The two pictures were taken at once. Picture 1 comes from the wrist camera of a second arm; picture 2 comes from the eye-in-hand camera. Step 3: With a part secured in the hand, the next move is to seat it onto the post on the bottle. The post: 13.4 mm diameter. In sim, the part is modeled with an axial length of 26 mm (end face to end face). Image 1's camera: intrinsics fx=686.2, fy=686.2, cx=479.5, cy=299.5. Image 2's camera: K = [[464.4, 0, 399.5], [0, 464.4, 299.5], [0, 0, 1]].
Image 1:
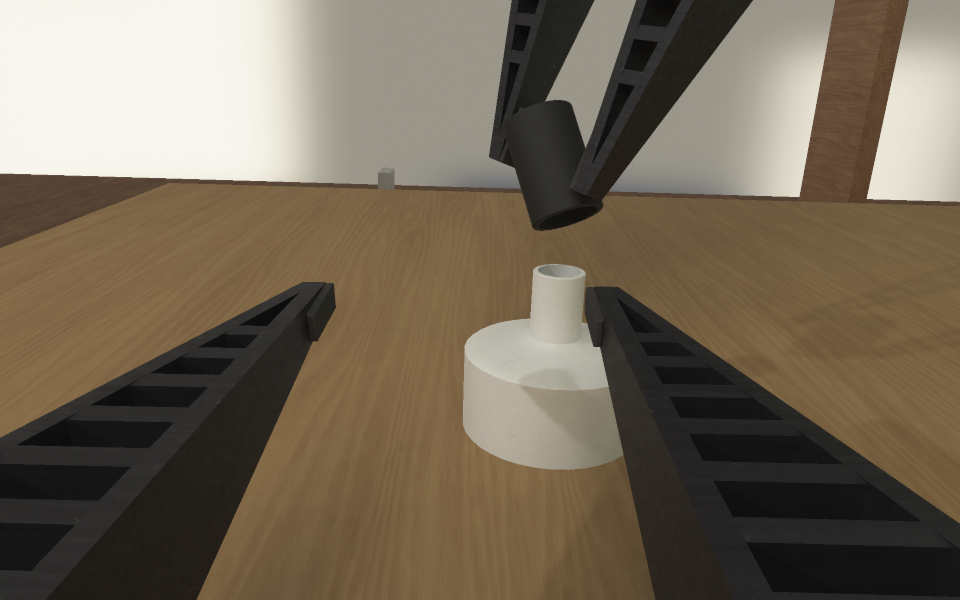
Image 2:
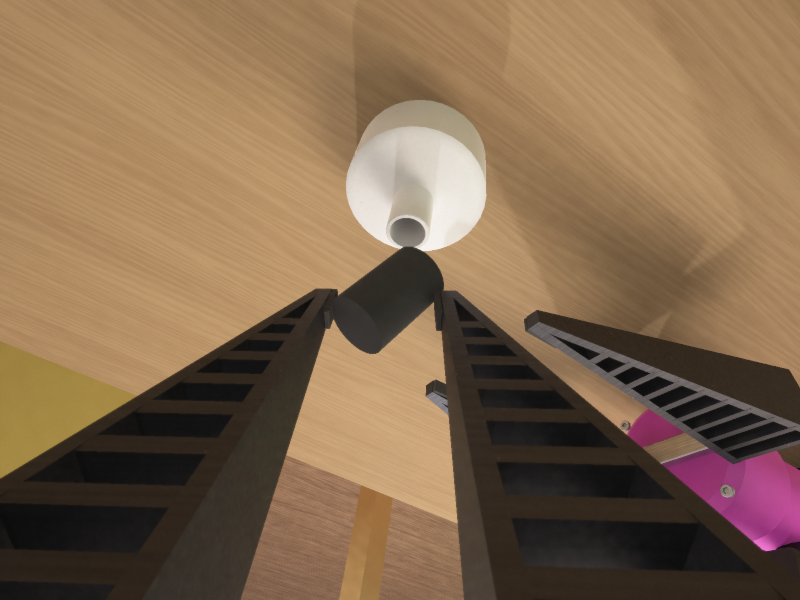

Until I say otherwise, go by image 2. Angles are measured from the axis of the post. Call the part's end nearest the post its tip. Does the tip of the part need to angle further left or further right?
Further left
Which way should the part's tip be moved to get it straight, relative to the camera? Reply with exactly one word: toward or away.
away
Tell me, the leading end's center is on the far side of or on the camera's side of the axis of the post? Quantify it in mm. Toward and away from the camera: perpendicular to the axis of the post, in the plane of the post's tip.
2.3 mm to the far side
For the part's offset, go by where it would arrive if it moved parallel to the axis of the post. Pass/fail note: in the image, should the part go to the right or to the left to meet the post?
To the left
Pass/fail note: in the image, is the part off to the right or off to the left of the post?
Off to the right
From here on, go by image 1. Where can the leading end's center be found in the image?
(568, 218)
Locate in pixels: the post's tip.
(559, 270)
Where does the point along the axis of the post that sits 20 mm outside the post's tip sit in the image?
(565, 192)
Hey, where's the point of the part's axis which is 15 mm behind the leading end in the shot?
(550, 160)
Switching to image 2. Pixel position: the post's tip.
(407, 233)
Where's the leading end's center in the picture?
(419, 273)
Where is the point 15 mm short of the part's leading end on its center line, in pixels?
(384, 302)
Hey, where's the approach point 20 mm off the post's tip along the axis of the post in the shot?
(399, 275)
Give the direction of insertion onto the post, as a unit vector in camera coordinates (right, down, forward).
[0.13, -0.68, 0.72]
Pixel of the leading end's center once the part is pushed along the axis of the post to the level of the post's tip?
(423, 242)
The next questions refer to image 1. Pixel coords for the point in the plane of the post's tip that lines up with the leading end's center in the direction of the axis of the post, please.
(563, 277)
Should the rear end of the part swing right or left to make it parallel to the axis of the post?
right
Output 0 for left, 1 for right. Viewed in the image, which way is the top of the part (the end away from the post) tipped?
0
